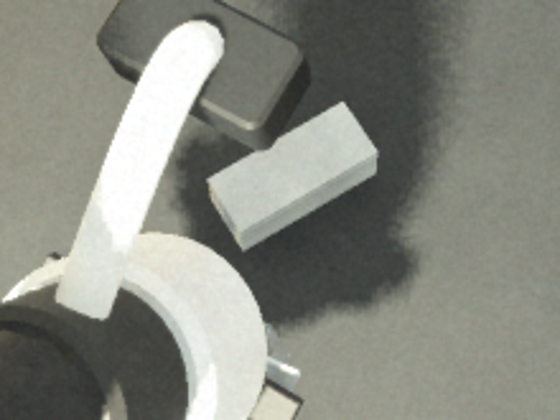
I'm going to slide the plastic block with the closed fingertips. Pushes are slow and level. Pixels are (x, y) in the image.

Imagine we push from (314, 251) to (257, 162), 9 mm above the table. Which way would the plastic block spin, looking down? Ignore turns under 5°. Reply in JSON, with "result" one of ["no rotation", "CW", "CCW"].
{"result": "CW"}
